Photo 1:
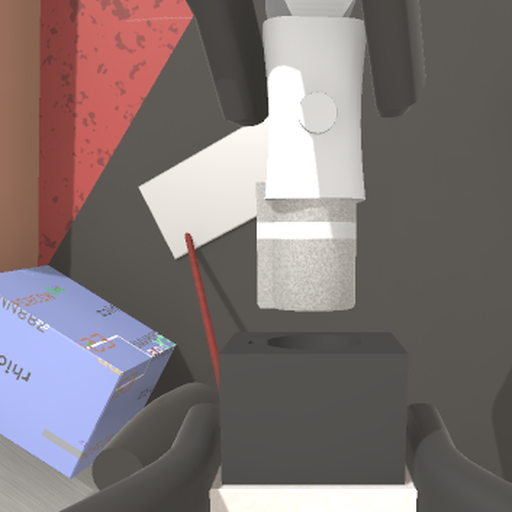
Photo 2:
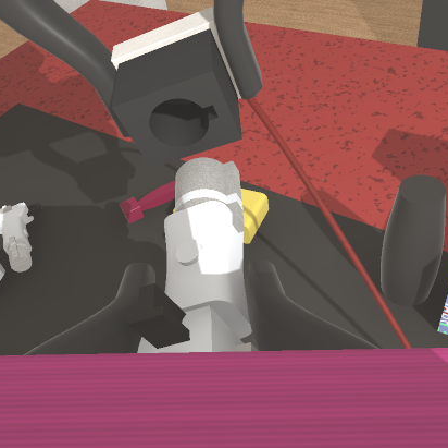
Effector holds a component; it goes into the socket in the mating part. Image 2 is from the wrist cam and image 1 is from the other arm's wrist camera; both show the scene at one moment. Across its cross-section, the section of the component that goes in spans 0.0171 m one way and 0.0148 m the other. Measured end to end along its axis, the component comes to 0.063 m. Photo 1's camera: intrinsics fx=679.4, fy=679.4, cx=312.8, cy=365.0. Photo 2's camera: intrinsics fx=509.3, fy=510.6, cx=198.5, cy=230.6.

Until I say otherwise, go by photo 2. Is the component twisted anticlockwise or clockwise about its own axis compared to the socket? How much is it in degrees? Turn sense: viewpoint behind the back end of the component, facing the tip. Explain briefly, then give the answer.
Across its tip, its midline runs from x=176, y=186 to x=230, y=166
Matched to the socket, that would run from x=175, y=185 to x=231, y=168
So it's rolled about 4° anticlockwise
Answer: 4 degrees anticlockwise

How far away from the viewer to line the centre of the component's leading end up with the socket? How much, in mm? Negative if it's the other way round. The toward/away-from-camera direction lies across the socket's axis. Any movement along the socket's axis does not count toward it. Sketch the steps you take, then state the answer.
Photo 2: tip at x=202, y=177, socket at x=178, y=123
Photo 1: tip at x=313, y=307, socket at x=313, y=341
Let g be the gap along the axis, d the offset away from photo 2's camera, and s the offset to the right in photo 2
s ≈ 6.1 mm
In photo 2 it looks 13.8 mm out along the axis: 0.61 g + 0.79 d - 0.03 s = 13.8
In photo 1 it looks 6.1 mm out along the axis: 0.99 g + 0.14 d + 0.06 s = 6.1
Solving: g = 3.7 mm, d = 14.8 mm
Answer: -14.8

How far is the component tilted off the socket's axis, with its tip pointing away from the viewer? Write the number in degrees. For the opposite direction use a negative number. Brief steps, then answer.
If it were straight, the component would be seen about 44° from end-on
It's seen about 44° from end-on
Its back end leans 44 - 44 = 0°
Answer: 0
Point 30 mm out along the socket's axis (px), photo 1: x=313, y=138
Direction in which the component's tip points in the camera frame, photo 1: [0.00, 0.98, 0.18]
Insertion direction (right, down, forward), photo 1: [0.00, 0.98, 0.19]
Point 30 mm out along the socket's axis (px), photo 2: x=177, y=212
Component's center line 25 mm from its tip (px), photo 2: x=205, y=250
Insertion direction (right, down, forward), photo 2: [-0.01, -0.76, 0.65]
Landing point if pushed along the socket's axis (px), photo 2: x=202, y=167
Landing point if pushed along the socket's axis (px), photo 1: x=313, y=327

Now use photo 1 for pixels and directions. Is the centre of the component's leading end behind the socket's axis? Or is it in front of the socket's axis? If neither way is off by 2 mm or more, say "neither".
Behind

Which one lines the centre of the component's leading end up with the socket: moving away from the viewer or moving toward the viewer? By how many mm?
16.1 mm toward

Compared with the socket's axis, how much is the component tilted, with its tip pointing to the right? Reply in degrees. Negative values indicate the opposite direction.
0
